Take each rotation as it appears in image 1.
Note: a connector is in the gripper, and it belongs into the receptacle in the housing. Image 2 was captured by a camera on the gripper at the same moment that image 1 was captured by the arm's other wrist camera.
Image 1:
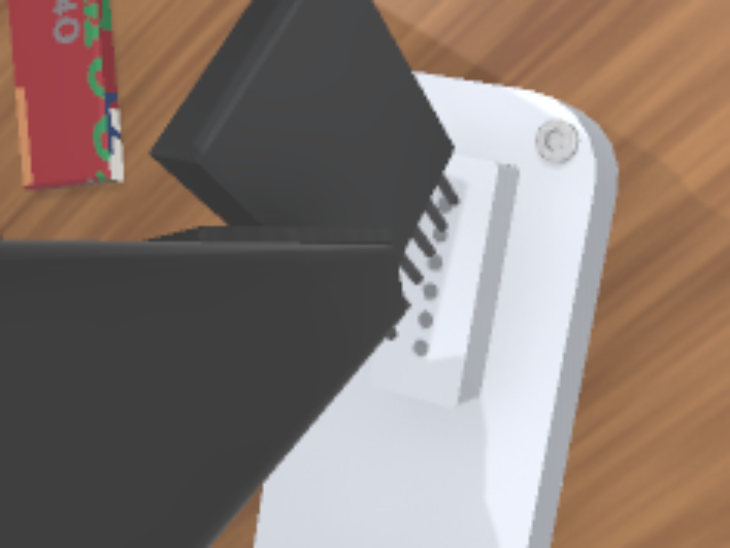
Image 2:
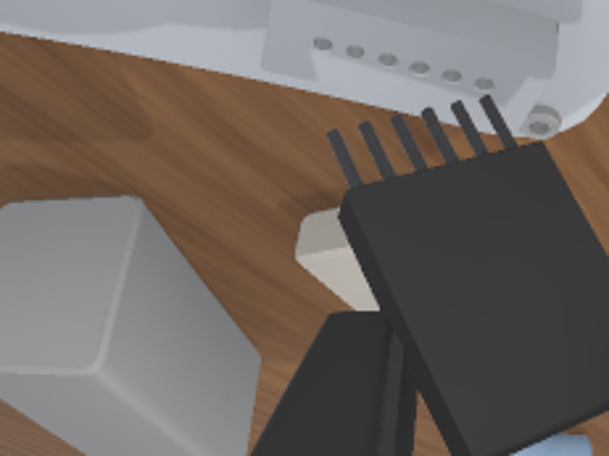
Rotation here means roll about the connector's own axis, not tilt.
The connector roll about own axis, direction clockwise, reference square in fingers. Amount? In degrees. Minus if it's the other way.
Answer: 25
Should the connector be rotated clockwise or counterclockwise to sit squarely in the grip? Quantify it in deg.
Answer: Counterclockwise, 25°
